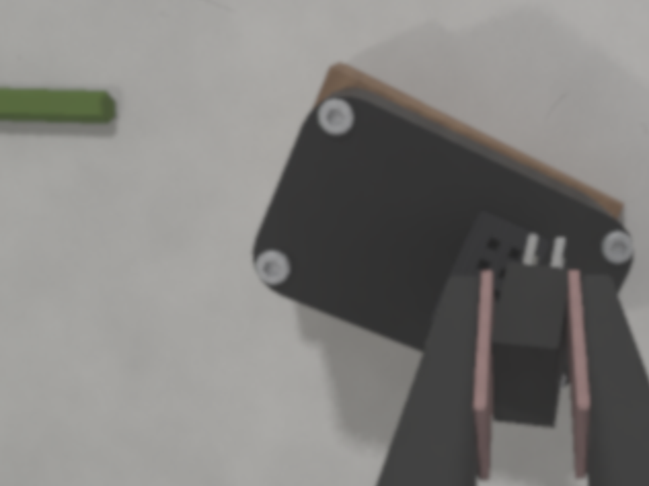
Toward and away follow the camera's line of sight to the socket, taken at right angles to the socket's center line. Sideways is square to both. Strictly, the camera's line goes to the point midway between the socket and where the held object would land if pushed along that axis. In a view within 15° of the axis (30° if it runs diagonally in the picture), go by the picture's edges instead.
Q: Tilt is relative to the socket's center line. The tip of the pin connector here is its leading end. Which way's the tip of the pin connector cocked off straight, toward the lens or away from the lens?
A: Toward

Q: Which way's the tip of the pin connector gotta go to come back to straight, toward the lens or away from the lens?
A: Away

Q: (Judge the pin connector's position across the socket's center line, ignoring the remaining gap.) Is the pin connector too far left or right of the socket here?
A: right

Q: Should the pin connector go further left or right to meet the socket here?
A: left

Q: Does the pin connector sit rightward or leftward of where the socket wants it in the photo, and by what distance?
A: Rightward, 11 mm

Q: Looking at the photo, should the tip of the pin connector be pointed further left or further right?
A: It should be pointed further left.

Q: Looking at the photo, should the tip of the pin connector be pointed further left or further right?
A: It should be pointed further left.

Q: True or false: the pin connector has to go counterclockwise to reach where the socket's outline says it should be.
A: False.

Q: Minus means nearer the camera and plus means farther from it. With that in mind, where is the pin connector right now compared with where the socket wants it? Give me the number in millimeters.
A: -4 mm

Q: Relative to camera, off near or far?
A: Near

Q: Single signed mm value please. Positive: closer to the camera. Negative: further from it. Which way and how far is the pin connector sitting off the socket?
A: 4
